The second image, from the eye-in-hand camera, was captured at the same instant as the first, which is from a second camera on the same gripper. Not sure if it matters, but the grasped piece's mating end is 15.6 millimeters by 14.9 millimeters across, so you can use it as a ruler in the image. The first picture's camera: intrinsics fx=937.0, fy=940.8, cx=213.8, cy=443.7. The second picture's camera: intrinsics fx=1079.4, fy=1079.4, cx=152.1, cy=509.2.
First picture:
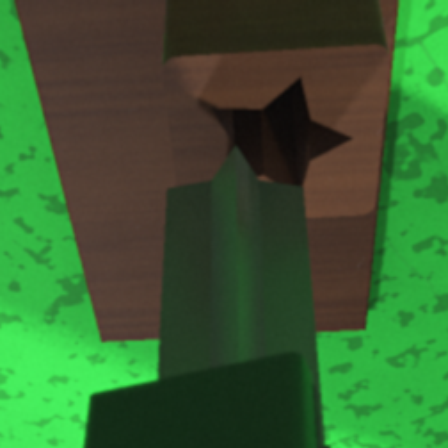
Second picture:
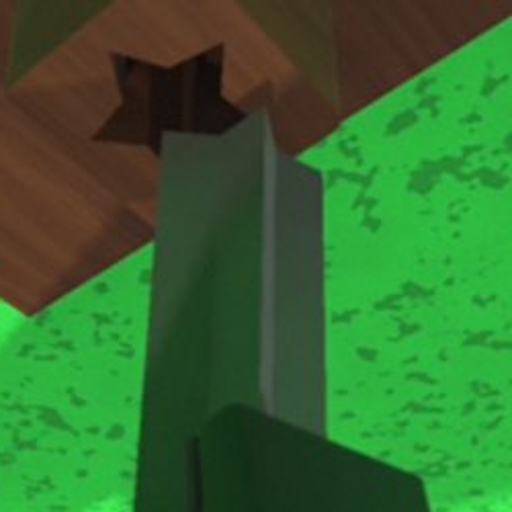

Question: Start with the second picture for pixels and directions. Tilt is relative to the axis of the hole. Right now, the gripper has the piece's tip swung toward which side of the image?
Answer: Right
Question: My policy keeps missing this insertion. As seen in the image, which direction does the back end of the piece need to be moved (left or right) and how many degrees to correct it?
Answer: Right, 2 degrees
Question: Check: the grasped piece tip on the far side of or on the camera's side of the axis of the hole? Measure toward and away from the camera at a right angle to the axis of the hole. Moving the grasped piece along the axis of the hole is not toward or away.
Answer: far side
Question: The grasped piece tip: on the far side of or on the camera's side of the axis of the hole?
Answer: far side
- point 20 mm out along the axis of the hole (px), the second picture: (169, 268)
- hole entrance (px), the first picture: (276, 142)
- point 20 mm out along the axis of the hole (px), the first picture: (283, 266)
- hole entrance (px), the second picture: (173, 111)
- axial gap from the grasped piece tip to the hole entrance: 6.0 mm
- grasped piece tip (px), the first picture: (235, 203)
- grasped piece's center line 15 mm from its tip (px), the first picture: (236, 294)
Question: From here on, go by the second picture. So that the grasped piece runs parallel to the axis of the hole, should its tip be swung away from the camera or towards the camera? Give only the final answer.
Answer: away
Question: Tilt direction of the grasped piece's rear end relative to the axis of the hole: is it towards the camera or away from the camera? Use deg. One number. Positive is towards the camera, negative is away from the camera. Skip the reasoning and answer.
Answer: -2
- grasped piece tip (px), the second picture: (235, 168)
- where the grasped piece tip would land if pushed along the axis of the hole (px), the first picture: (234, 169)
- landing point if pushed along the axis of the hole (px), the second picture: (234, 124)
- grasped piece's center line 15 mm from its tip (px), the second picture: (230, 293)
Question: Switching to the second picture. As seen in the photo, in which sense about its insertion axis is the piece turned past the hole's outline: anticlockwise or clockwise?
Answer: anticlockwise
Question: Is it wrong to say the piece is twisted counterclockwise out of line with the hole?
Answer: No
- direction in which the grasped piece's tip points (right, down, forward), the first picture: [0.00, -0.80, 0.60]
